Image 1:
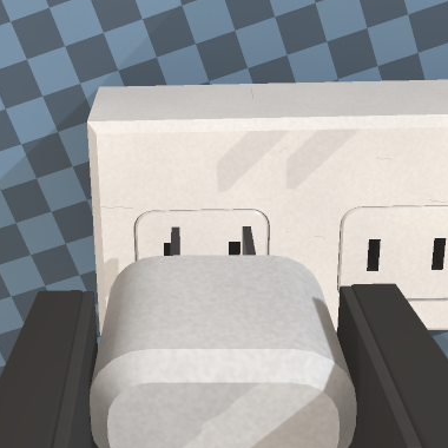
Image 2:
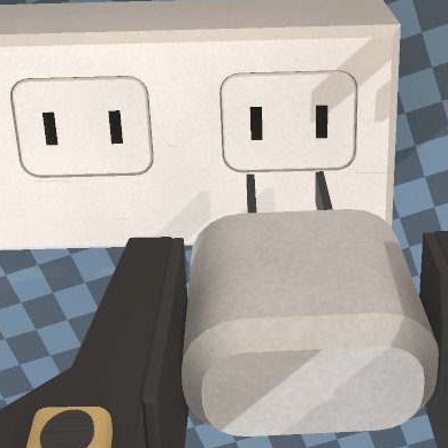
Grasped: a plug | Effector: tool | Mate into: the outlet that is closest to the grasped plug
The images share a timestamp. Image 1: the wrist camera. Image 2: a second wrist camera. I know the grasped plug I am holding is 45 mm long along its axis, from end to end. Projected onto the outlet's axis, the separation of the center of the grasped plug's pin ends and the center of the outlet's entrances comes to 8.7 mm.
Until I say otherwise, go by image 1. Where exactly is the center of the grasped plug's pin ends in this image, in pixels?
x=211, y=241
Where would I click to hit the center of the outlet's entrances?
x=202, y=258
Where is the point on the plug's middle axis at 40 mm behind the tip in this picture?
x=220, y=399
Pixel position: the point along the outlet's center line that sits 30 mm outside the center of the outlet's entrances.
x=210, y=363
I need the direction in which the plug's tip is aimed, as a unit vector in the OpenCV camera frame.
[0.03, -0.26, 0.97]
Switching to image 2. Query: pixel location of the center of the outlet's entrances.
x=289, y=122
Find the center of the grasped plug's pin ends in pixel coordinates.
x=284, y=186
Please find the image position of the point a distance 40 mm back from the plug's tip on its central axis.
x=308, y=358
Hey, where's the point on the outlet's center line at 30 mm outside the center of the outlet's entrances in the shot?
x=300, y=209
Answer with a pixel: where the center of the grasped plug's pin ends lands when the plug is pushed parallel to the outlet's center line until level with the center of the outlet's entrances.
x=282, y=163
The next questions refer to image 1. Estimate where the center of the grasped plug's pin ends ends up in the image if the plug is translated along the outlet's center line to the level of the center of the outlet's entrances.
x=208, y=218
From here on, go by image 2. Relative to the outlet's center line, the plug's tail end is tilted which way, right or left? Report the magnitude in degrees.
Right, 1.2°
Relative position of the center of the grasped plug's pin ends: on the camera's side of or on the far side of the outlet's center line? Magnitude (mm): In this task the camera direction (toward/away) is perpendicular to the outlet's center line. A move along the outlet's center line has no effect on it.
Far side, 8.6 mm
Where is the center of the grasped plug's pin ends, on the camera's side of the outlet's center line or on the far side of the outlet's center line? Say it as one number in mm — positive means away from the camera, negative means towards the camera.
8.6
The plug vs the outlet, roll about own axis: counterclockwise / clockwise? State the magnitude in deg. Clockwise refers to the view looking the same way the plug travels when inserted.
0.0°
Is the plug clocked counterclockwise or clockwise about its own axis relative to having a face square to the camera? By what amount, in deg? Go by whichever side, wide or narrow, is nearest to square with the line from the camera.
Clockwise, 6.3°
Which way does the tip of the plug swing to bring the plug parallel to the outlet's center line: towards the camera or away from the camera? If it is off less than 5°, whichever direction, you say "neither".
neither
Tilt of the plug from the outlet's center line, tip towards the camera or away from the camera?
Towards
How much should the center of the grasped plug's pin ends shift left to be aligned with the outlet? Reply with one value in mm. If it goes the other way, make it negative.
-2.2
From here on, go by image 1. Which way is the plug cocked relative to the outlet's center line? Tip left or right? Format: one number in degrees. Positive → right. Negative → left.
1.3
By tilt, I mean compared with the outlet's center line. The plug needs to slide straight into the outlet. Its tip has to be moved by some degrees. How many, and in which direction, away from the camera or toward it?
1.7 degrees, toward the camera.
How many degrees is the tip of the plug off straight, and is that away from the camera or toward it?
1.7°, away from the camera
